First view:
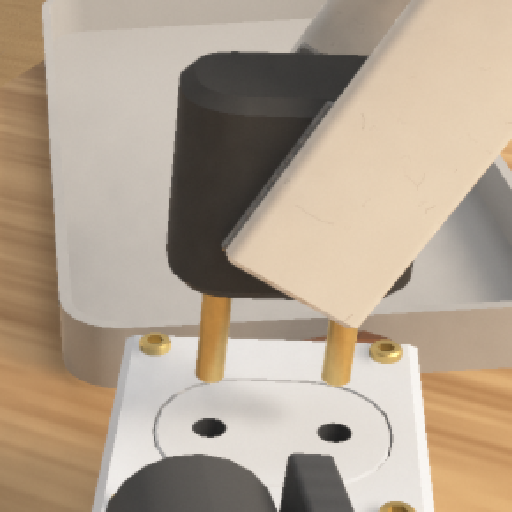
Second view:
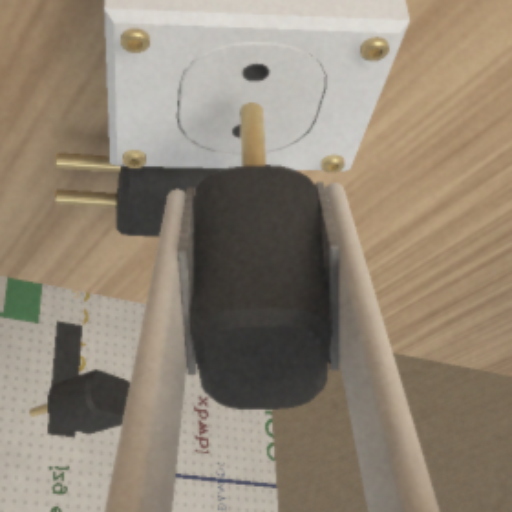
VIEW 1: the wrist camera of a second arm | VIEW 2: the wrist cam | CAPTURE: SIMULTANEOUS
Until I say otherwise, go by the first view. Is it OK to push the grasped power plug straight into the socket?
No. Tilt the grasped power plug's rear end 4° left, pivoting on its leading end. Roll it 9° clockwise, as seen from its rear end. Then guide it straight in.
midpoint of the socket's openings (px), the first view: (271, 430)
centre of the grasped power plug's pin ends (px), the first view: (272, 379)
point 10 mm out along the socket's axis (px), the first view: (273, 375)
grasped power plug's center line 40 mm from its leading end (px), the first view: (302, 130)
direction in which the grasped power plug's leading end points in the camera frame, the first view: [-0.03, 0.86, 0.50]
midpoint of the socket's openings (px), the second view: (249, 103)
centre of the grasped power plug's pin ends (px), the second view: (252, 141)
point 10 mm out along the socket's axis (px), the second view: (252, 143)
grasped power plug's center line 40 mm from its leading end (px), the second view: (261, 326)
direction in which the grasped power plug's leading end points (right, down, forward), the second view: [0.00, -0.78, 0.62]
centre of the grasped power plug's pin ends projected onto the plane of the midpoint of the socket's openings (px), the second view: (250, 103)
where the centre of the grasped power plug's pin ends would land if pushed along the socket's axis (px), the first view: (270, 430)
